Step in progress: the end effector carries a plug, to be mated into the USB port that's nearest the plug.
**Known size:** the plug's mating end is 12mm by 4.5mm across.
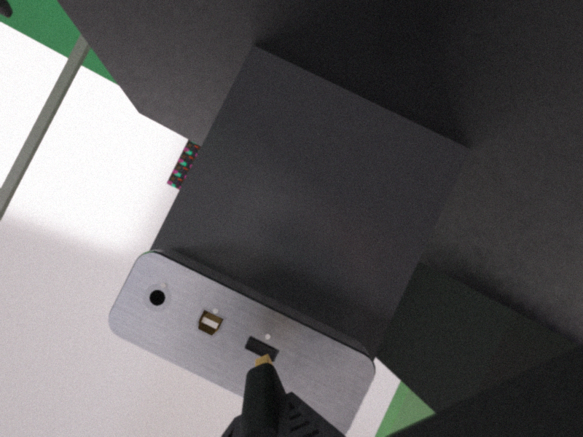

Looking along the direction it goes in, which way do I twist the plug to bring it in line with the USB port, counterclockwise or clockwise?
Twist it 41° counterclockwise.
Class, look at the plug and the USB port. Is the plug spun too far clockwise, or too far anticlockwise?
clockwise
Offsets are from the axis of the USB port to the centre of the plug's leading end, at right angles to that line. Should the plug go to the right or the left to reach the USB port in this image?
The left
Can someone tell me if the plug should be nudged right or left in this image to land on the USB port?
It should be nudged left.
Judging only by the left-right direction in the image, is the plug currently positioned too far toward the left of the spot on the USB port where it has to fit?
No
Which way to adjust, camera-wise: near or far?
Far.
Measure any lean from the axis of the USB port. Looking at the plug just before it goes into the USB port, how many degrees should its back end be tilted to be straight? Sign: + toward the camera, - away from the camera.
+2°
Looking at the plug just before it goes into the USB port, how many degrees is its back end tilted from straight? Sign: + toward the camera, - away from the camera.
-2°
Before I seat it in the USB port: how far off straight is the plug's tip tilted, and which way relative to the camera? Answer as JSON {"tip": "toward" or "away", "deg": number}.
{"tip": "toward", "deg": 2}
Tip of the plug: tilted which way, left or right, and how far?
4° to the left
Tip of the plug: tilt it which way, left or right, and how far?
4° to the right
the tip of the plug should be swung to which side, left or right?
right
